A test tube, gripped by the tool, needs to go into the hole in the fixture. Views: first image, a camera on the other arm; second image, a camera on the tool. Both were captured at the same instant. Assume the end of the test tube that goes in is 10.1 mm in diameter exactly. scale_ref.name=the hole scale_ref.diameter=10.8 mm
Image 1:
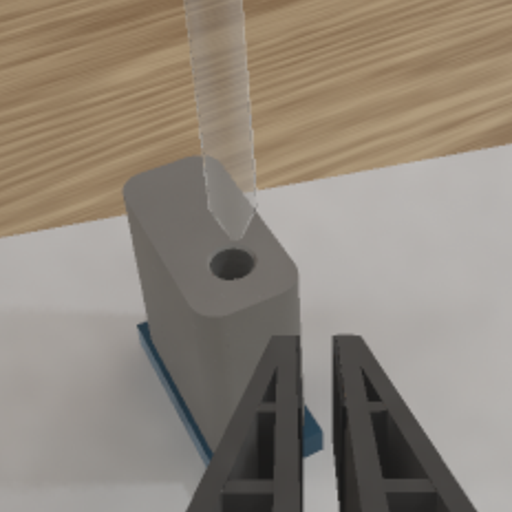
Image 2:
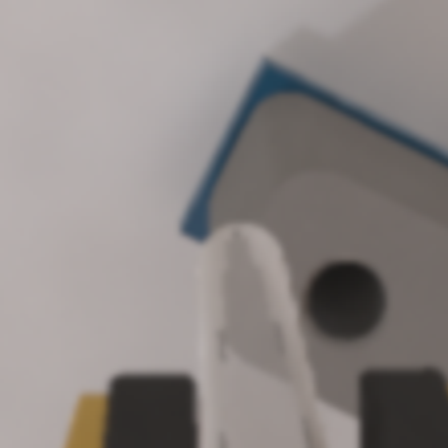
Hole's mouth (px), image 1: [231, 261]
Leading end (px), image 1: [236, 236]
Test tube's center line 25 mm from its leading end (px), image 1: [227, 142]
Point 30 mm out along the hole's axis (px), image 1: [221, 167]
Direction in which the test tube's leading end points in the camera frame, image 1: [0.03, 0.75, 0.66]
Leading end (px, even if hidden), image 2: [237, 246]
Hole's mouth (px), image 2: [347, 302]
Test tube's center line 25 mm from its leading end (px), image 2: [246, 311]
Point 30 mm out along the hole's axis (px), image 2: [372, 377]
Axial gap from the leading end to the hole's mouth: 29 mm
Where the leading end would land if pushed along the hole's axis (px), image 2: [229, 190]
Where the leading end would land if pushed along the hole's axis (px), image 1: [245, 327]
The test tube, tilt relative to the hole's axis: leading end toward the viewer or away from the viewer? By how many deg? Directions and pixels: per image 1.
0°
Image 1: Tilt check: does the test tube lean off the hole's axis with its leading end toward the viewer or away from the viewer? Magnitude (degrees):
0°
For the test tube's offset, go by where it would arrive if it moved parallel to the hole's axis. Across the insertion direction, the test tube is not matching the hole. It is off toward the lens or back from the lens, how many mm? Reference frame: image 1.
Toward the lens, 22 mm.
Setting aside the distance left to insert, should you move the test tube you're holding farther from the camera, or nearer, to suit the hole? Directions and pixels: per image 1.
Farther
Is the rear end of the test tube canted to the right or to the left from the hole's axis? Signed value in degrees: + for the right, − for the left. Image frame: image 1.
0
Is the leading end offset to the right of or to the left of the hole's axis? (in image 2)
Left
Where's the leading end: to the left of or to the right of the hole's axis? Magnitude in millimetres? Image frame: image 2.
12 mm left
